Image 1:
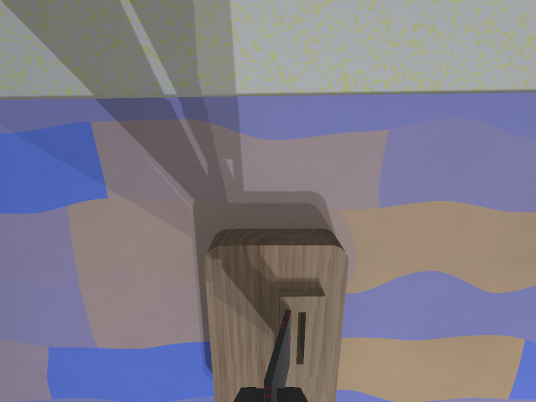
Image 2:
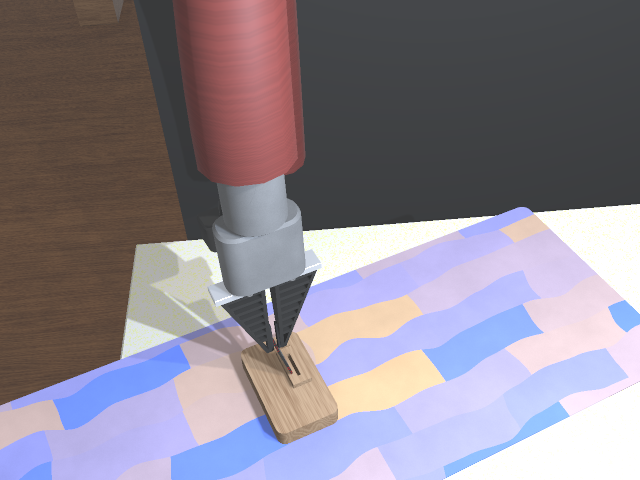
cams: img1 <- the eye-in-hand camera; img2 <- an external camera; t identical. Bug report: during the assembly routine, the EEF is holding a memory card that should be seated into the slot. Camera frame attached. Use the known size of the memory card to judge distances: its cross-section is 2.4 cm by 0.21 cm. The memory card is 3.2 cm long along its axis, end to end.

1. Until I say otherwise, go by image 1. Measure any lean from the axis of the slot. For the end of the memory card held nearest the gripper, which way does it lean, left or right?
left
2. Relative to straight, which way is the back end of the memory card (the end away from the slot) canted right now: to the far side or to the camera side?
Camera side
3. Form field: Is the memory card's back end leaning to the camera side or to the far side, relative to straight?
The back end leans 6° to the camera side.
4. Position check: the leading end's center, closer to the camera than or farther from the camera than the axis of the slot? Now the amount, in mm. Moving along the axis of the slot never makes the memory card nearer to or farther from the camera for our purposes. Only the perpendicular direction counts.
closer, 2.8 mm
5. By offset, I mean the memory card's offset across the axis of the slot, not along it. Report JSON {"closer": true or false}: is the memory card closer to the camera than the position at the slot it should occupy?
{"closer": true}
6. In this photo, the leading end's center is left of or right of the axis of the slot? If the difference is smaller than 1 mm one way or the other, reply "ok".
left
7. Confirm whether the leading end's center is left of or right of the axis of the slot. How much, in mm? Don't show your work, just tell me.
left, 4.9 mm
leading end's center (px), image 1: (287, 337)
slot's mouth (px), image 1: (301, 339)
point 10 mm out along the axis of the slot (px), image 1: (304, 361)
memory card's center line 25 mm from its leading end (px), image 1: (273, 395)
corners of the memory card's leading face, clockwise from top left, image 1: (285, 309), (291, 309), (289, 364), (284, 363)
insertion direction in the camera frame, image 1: [-0.01, -0.28, 0.96]
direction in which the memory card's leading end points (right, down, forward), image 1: [0.25, -0.21, 0.95]
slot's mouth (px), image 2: (293, 364)
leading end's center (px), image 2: (286, 363)
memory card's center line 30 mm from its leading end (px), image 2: (275, 344)
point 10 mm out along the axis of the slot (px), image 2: (292, 357)
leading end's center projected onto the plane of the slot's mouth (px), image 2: (286, 364)
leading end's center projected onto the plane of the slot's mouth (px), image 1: (287, 335)
